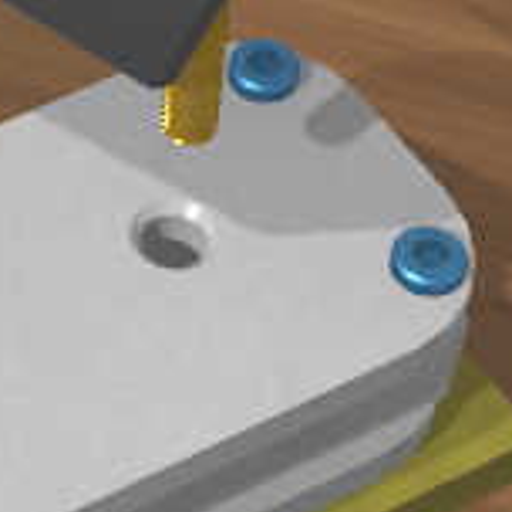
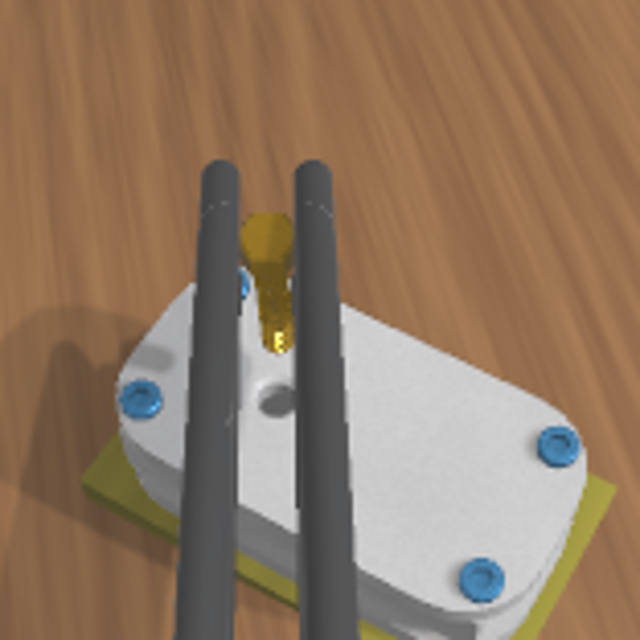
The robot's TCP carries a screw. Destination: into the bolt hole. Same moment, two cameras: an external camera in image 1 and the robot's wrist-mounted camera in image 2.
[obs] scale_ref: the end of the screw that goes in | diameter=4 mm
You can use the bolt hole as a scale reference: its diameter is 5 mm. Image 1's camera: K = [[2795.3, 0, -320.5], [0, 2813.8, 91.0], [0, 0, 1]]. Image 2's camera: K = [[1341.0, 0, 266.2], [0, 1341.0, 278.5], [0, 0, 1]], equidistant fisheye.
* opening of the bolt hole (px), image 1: (174, 234)
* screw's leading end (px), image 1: (188, 126)
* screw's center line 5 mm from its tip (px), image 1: (193, 77)
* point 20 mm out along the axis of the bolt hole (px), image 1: (205, 53)
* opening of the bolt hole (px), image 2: (276, 396)
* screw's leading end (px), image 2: (278, 340)
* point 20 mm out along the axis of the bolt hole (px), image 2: (267, 309)
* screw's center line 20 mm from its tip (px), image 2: (268, 246)
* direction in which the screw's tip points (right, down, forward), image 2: [0.06, 0.54, 0.84]
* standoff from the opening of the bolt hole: 13.2 mm
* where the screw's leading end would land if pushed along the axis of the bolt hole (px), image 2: (283, 396)
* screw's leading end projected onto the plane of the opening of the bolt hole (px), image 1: (169, 243)
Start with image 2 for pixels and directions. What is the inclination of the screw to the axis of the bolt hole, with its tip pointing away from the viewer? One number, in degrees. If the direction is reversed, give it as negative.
2
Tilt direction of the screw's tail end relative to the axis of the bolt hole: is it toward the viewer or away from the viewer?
toward
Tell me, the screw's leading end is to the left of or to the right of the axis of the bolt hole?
right
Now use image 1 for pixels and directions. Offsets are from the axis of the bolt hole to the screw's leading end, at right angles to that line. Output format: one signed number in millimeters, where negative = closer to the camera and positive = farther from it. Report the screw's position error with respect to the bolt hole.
-0.9
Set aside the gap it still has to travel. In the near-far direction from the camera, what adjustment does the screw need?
Move it farther from the camera.
